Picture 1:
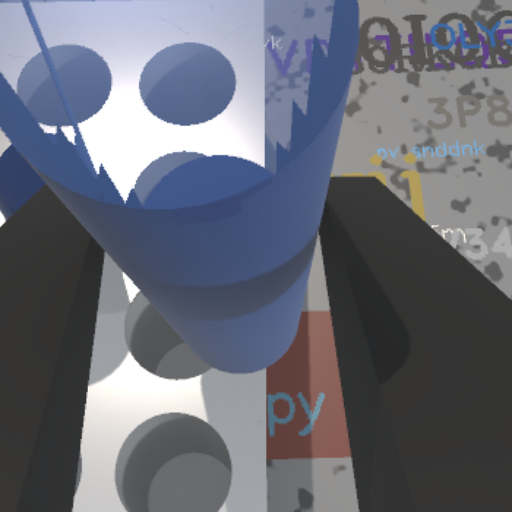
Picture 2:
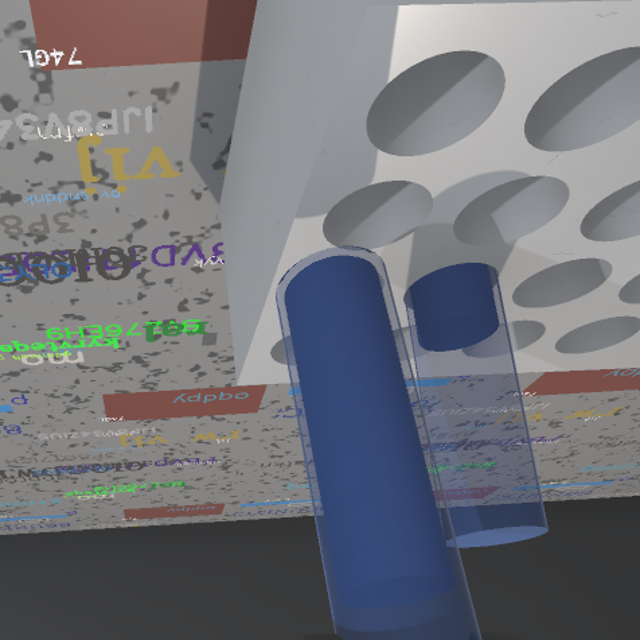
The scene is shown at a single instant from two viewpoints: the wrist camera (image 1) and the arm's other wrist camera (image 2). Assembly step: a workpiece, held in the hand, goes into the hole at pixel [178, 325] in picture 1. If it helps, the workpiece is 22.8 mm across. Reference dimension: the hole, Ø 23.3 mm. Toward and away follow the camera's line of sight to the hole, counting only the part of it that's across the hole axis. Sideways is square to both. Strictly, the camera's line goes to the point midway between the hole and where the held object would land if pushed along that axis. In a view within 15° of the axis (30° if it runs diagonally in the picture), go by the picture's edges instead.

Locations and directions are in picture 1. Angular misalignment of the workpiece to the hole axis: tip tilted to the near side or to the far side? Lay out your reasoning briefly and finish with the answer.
Tip at [239, 314]
50 mm back along its center line: [226, 262]
If it were straight, that would be at [230, 209]
The difference has a component of 49.8 px to the near side
At about 6.69 px/mm, that's 49.8 / 6.69 = 7.4 mm
Its tail end leans asin(7.4 / 50) = 9° that way, so its tip points to the far side
Answer: Far side
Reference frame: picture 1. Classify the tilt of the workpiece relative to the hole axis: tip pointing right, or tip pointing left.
Right
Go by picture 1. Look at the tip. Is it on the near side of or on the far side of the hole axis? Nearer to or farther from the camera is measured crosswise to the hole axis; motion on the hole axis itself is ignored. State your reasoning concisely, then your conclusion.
Picture 1: tip at [239, 314], hole at [178, 325]
Picture 2: tip at [329, 282], hole at [376, 217]
Let g be the gap along the axis, d the offset away from picture 1's camera, and s the offset to the right in picture 1
s ≈ 12.5 mm
In picture 1 it looks -1.6 mm out along the axis: 0.29 g + 0.95 d - 0.11 s = -1.6
In picture 2 it looks 9.8 mm out along the axis: 0.83 g + 0.55 d - 0.11 s = 9.8
Solving: g = 17.1 mm, d = -5.4 mm
Answer: Near side
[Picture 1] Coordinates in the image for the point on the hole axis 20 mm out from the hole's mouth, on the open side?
[169, 295]
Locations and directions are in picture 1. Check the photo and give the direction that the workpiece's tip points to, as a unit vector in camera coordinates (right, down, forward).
[0.07, 0.26, 0.96]
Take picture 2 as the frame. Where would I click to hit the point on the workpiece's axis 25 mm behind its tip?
[351, 383]
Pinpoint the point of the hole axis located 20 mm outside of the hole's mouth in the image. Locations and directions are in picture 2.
[389, 299]
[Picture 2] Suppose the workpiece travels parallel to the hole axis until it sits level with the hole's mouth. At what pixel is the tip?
[319, 211]
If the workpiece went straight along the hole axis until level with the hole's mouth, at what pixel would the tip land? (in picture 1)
[241, 338]
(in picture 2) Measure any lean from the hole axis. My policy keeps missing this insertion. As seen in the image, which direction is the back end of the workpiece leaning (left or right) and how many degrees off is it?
Right, 4 degrees
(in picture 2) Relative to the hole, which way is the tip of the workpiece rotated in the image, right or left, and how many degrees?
Left, 4 degrees
